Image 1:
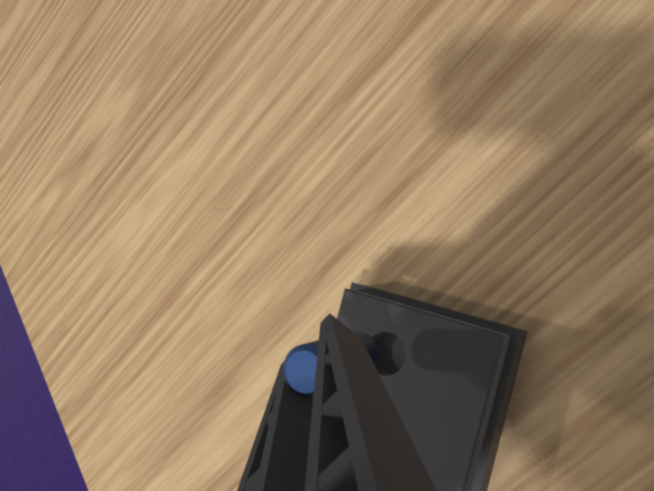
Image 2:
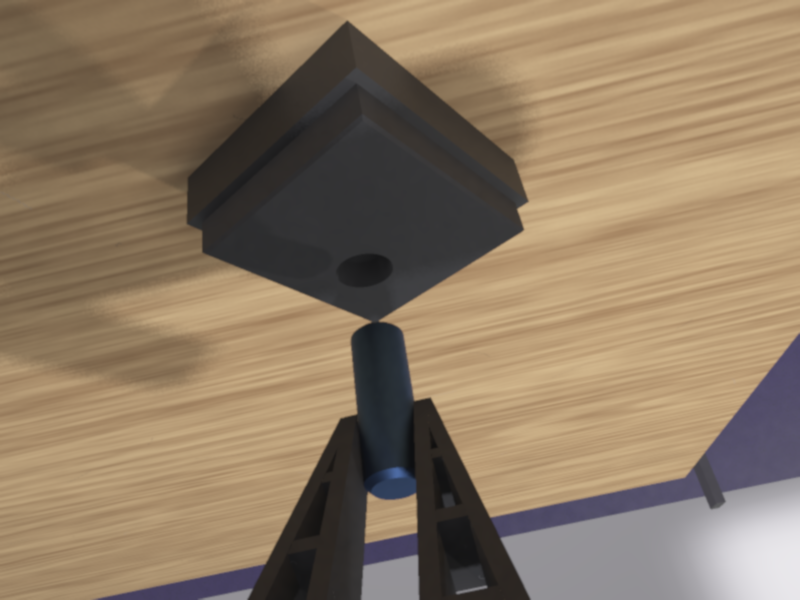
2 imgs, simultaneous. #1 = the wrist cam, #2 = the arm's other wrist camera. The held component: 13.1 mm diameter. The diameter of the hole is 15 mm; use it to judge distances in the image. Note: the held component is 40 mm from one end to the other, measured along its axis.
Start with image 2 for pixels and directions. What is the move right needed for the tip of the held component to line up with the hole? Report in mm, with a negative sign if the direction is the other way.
-0.4

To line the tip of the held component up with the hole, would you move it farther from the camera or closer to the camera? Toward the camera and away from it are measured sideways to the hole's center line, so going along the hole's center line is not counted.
closer

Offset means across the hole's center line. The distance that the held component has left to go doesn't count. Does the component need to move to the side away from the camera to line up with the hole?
No

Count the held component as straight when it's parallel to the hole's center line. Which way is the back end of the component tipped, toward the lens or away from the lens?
Toward the lens

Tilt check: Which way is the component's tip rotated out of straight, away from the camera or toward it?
The tip is rotated 9° away from the camera.

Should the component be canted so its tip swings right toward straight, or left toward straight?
Left

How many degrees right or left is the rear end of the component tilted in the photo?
2° left.
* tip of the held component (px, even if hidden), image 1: (358, 351)
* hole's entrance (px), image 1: (385, 353)
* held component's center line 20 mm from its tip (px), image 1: (335, 360)
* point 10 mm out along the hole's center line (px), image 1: (373, 353)
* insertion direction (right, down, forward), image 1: [0.49, 0.16, 0.86]
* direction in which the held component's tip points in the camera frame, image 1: [0.39, 0.06, 0.92]
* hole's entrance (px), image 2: (364, 271)
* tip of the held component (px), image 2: (376, 334)
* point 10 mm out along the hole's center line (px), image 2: (369, 303)
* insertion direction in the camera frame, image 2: [-0.16, -0.83, 0.53]
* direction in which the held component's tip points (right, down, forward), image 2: [-0.12, -0.75, 0.65]
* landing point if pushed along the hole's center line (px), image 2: (366, 274)
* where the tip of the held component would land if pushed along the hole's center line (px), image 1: (381, 350)
